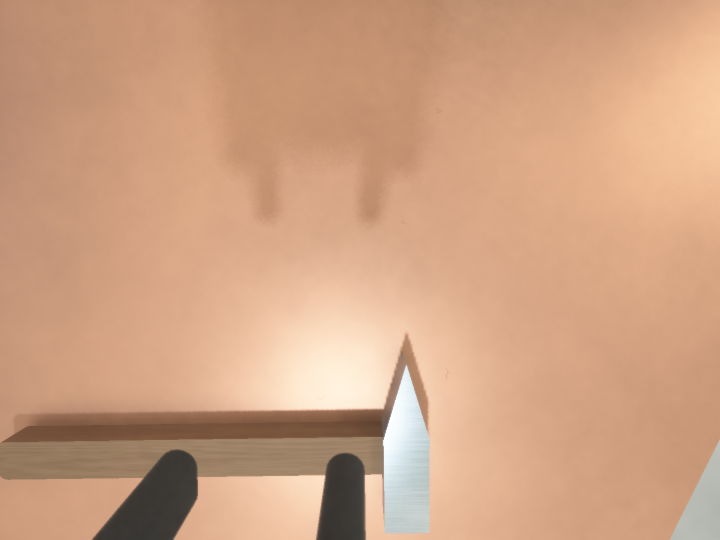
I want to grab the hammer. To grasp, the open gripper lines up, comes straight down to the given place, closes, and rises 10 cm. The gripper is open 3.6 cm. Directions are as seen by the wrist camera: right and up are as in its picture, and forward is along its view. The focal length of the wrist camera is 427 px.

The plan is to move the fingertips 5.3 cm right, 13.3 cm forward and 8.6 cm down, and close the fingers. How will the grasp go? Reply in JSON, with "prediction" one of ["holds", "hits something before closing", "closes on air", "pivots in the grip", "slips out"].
{"prediction": "holds"}

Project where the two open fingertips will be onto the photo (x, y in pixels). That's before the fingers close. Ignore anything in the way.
(371, 513) and (432, 514)
